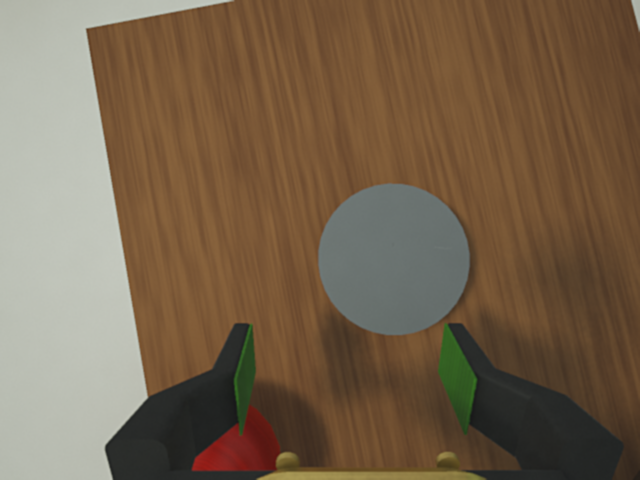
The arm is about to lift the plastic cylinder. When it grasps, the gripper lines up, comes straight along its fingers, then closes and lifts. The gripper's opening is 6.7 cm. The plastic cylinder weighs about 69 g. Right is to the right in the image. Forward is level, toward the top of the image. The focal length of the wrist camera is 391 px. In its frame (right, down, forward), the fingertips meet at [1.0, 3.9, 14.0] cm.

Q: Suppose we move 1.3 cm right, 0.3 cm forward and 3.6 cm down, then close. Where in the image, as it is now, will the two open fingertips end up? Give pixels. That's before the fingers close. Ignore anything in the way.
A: [295, 323] and [443, 323]

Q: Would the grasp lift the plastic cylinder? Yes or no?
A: No
